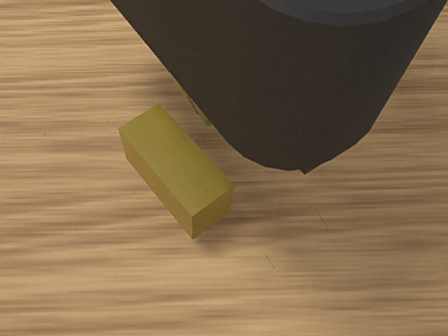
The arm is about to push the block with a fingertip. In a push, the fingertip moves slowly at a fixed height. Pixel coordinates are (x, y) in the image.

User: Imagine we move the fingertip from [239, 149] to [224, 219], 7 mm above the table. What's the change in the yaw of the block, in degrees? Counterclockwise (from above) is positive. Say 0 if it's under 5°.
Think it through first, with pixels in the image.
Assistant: In the image, it goes mostly down.
The center of mass is at [175, 170]. Projected to the push's height, it's at [176, 177].
The push's line passes right of the center of mass.
Pushing down, right of the center of mass, turns it clockwise.
Answer: -31
